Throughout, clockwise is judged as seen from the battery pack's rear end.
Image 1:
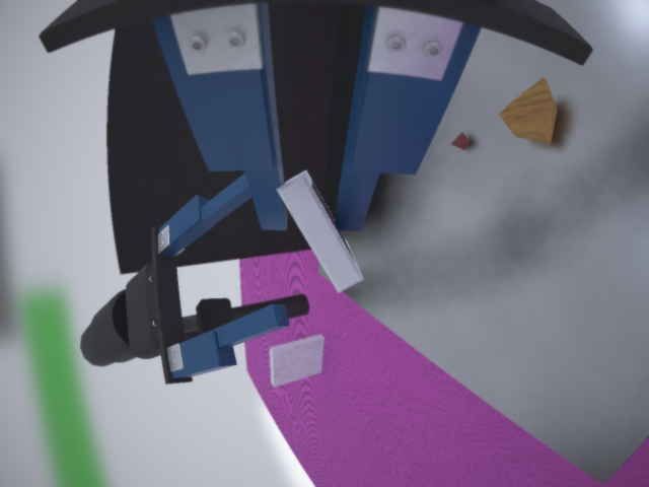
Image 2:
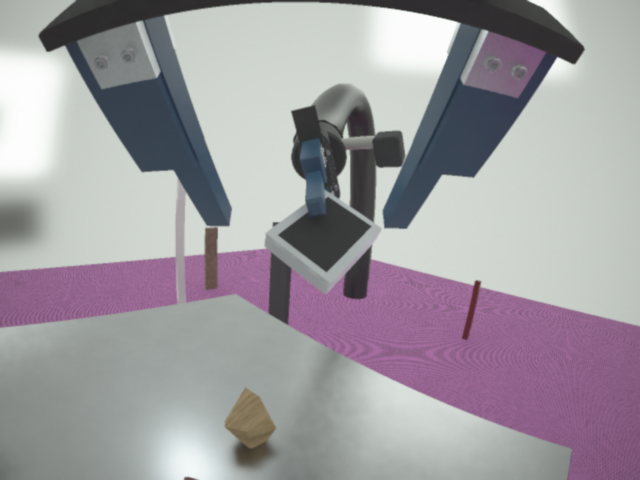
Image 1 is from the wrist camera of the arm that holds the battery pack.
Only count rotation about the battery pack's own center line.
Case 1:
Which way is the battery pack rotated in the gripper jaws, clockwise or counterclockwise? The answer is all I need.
counterclockwise
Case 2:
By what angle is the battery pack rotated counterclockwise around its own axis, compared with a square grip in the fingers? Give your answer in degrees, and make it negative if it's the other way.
+31
